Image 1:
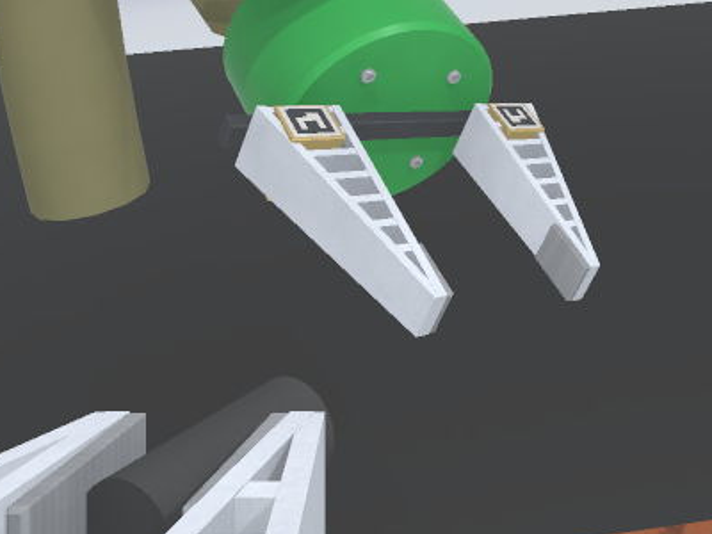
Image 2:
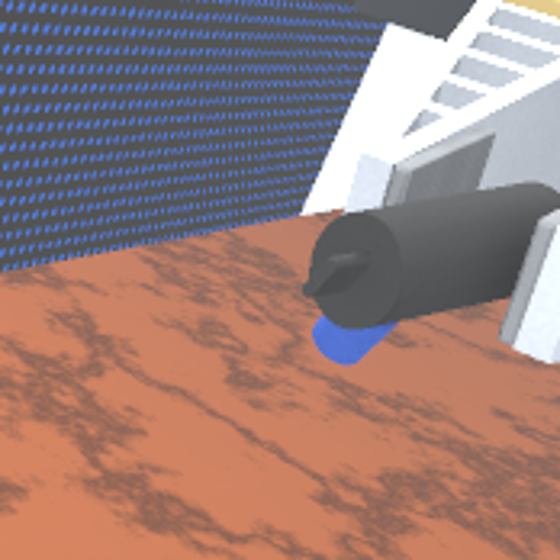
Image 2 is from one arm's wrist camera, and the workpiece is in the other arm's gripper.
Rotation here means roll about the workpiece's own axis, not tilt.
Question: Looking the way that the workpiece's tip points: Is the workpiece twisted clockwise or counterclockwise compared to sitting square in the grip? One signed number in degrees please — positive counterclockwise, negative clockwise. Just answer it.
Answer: 27.5
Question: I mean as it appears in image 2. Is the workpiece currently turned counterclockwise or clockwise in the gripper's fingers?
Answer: Clockwise
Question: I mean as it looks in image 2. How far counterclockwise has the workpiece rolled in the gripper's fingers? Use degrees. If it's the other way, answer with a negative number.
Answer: -27.5
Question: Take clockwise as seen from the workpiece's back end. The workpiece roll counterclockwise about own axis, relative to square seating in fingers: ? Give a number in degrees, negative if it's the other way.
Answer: 27.5
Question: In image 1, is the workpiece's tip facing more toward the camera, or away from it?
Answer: Away
